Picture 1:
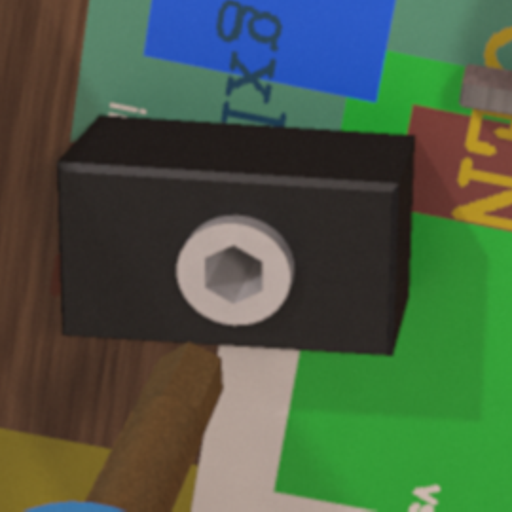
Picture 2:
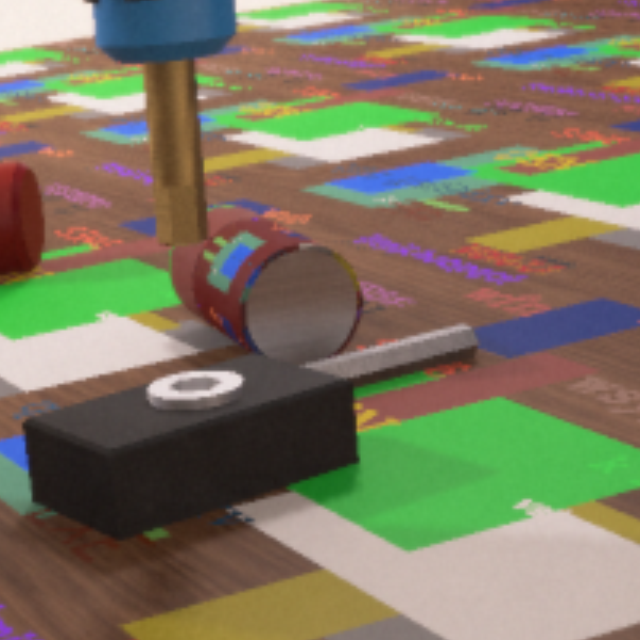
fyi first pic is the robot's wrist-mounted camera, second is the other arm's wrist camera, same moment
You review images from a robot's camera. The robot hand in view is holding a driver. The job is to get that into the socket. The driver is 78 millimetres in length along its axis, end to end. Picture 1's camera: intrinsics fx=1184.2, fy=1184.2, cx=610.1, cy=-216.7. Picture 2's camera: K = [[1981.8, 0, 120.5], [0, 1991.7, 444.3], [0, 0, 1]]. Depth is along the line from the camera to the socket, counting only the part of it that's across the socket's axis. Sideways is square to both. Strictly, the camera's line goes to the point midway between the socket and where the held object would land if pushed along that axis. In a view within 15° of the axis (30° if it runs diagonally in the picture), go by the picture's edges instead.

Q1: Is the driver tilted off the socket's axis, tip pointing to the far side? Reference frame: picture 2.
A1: No

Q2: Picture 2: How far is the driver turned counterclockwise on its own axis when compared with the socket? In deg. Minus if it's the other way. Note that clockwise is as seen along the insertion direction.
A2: 4

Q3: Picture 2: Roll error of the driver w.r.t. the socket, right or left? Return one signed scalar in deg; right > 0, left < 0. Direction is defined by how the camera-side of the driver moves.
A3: 4

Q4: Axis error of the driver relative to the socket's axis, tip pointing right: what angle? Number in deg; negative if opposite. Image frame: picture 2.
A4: -1

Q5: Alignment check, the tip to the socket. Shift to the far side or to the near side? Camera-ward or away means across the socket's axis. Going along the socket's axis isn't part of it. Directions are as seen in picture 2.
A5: Near side

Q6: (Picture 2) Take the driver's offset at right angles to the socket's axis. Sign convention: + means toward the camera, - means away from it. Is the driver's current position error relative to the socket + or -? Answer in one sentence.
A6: The error is -.

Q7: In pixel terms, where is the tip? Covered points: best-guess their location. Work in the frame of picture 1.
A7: (192, 371)

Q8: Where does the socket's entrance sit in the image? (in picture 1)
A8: (233, 274)

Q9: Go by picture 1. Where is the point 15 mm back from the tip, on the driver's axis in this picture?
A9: (149, 461)

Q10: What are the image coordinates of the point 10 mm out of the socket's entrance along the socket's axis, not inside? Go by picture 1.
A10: (210, 319)

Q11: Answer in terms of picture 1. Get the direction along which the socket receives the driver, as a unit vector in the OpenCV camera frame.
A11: [0.01, -0.20, 0.98]

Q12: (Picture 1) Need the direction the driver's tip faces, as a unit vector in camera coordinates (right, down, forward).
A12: [-0.03, -0.19, 0.98]

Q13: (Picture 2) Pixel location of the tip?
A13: (183, 242)

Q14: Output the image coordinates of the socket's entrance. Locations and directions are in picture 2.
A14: (195, 384)

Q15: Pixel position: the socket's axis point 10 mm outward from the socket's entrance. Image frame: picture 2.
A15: (189, 327)

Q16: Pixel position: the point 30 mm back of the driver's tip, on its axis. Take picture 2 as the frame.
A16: (168, 61)

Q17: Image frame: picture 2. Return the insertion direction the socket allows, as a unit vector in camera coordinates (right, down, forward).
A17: [0.11, 0.95, 0.30]

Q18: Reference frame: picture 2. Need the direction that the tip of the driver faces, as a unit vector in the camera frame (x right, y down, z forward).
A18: [0.09, 0.96, 0.27]

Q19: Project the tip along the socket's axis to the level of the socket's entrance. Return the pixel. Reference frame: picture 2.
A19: (197, 377)

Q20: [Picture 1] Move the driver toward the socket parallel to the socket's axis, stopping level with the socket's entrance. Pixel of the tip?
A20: (250, 257)

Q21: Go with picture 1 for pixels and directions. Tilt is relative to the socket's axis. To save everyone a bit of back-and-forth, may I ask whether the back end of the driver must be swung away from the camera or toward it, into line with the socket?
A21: Away

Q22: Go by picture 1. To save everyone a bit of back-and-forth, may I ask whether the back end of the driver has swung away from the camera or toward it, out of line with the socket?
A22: Toward
